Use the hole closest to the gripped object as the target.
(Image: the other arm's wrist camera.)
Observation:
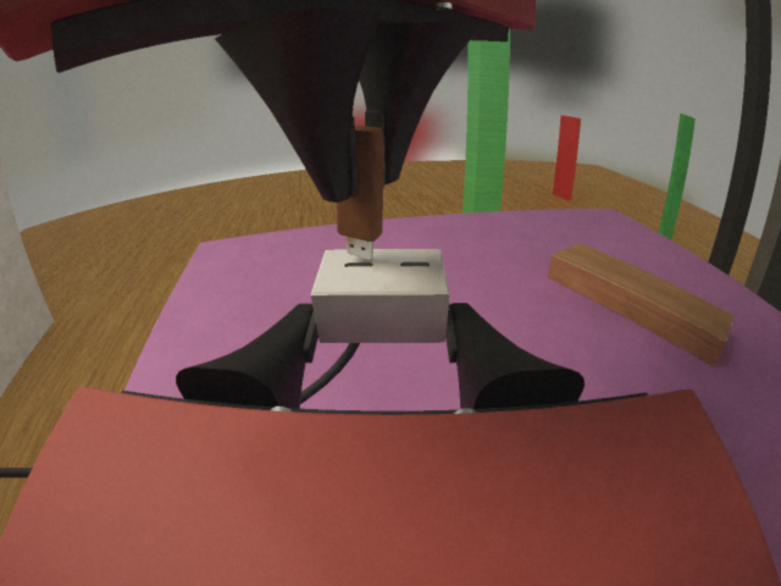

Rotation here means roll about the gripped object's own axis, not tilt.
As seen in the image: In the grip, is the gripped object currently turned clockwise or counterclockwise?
Counterclockwise
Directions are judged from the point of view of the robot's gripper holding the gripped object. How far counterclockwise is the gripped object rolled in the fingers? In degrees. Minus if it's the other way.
18.1
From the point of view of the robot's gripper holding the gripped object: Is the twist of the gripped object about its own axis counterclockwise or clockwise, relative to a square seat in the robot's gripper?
Counterclockwise
